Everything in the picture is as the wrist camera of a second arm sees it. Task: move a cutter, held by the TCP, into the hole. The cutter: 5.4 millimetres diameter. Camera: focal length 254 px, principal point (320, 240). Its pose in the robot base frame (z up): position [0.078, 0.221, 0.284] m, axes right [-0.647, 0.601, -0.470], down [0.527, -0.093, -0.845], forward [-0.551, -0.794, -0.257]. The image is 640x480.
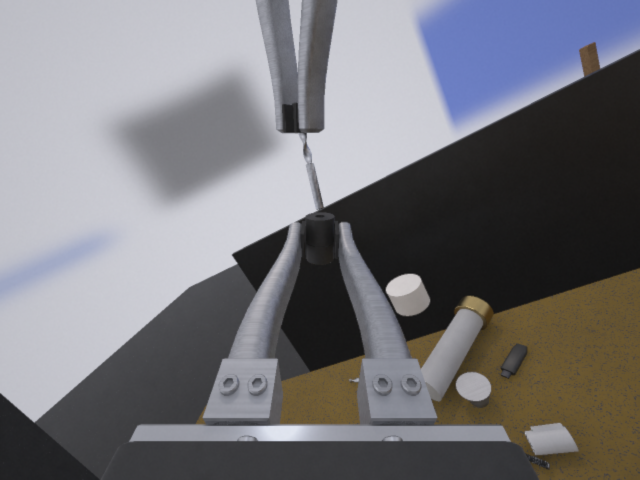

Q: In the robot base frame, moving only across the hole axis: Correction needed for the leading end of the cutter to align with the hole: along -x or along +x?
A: +x
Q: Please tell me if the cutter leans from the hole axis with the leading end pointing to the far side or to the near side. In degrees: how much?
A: near side, 10°
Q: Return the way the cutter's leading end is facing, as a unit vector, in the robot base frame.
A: [0.25, -0.11, -0.96]
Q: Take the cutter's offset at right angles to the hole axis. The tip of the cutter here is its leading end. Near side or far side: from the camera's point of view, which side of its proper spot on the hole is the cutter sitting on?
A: Far side
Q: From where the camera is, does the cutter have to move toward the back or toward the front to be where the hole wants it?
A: front
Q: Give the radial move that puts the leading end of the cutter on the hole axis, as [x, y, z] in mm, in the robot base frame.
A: [3.0, 2.8, -0.2]
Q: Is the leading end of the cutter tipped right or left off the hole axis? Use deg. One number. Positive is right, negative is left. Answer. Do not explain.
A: 12
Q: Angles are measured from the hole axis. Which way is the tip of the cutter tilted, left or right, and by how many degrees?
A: Right, 12 degrees
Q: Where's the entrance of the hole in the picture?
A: (319, 216)
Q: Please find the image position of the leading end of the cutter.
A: (320, 208)
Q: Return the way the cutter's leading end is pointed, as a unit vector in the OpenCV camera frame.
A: [0.22, 0.95, 0.19]
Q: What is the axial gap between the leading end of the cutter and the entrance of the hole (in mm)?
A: 3.6 mm
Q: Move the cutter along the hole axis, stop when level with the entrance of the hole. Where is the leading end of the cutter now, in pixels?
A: (320, 214)
